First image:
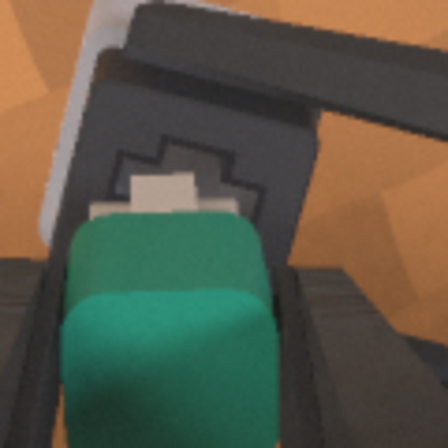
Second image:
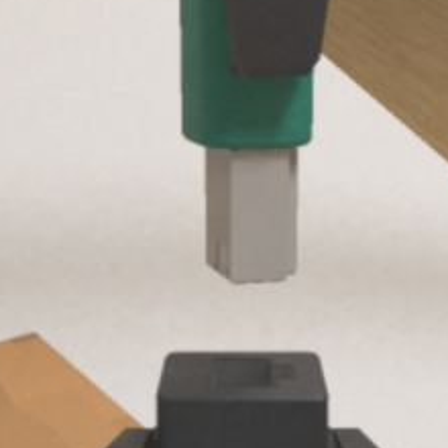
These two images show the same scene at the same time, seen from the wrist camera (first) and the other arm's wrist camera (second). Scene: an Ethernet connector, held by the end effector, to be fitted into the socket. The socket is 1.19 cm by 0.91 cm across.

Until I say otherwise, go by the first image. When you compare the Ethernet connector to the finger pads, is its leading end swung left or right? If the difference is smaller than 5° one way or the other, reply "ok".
ok
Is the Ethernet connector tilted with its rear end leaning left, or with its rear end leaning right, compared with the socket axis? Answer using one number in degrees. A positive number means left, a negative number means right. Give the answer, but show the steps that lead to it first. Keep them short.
Leading end at [164, 240]
30 mm back along its center line: [169, 359]
If it were straight, that would be at [163, 358]
The difference has a component of 6.3 px right
At about 14.96 px/mm, that's 6.3 / 14.96 = 0.4 mm
Its rear end leans asin(0.4 / 30) = 1° that way, so its leading end points left
So: -1
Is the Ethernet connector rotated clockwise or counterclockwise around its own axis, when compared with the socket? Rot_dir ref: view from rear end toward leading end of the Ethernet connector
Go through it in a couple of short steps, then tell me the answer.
Across its leading end, its midline runs from [92, 242] to [236, 238]
Matched to the socket, that would run from [94, 223] to [233, 257]
So it's rolled about 16° counterclockwise
So: Counterclockwise
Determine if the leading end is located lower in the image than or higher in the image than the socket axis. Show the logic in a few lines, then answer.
Leading end at [164, 240], socket at [180, 212]
Gap along the axis ≈ 11.6 mm
Pushed straight in, it lands at [164, 204]
Its miss has a component of 8.2 px up in the image
Scale that way ≈ 11.3 px/mm
Offset = 8.2 / 11.3 = 0.7 mm
So: Higher
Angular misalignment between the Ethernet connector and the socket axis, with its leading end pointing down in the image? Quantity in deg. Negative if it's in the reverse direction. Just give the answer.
0
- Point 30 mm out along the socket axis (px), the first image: [182, 317]
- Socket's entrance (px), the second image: [242, 372]
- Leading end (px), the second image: [245, 273]
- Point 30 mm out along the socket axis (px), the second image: [242, 111]
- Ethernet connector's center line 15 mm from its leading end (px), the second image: [245, 142]
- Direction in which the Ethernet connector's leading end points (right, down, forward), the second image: [0.00, 0.95, 0.32]
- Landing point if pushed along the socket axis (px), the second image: [245, 368]
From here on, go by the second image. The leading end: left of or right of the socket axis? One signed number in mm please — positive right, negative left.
0.4
